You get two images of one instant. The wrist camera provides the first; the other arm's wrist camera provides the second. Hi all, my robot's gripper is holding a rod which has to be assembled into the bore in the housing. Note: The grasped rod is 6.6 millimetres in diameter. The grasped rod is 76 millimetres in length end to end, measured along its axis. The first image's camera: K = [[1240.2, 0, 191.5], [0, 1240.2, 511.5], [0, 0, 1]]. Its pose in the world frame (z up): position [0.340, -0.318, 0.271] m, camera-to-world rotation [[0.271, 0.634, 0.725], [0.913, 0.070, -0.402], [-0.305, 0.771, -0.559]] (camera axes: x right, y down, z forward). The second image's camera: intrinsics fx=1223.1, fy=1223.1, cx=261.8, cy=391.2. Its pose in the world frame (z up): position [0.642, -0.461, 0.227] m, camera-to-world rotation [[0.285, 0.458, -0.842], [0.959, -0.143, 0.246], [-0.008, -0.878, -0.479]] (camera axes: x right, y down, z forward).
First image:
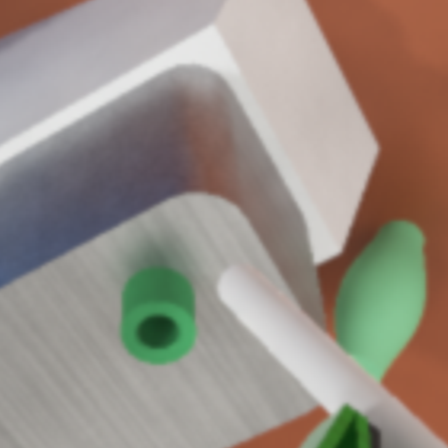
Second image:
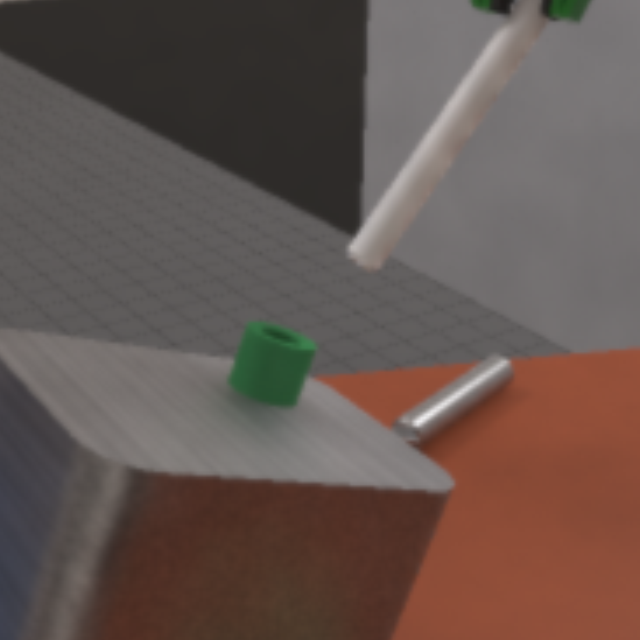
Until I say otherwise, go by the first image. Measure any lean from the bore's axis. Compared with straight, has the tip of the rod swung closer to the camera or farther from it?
farther

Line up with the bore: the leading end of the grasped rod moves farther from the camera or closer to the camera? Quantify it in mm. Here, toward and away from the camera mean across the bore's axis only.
farther, 16.9 mm

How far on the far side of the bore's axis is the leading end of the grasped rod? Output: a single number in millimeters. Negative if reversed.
-16.9

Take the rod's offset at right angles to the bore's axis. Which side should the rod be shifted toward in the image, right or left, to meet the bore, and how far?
Left, 12.5 mm

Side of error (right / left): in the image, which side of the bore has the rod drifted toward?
Right
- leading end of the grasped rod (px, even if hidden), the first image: [237, 283]
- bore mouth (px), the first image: [158, 333]
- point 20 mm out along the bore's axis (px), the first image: [159, 409]
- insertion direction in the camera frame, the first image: [-0.03, -0.68, 0.73]
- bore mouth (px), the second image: [282, 335]
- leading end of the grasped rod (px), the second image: [359, 263]
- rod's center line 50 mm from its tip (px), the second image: [519, 31]
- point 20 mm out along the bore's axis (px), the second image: [321, 222]
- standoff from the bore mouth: 12.7 mm
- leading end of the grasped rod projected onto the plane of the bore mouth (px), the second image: [336, 329]
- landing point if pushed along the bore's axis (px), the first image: [233, 238]

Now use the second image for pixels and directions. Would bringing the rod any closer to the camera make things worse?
No

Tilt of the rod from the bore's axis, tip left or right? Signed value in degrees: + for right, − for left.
-15
